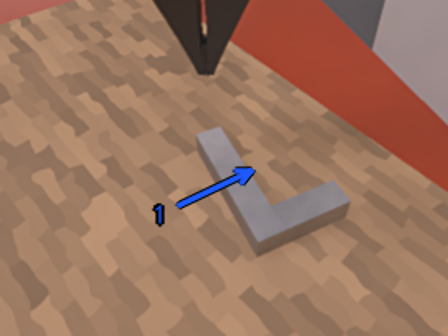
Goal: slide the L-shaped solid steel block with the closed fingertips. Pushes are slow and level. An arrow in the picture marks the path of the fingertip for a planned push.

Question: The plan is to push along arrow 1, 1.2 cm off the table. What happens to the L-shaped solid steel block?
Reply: It slides, and turns clockwise by about 30° (seen from above).
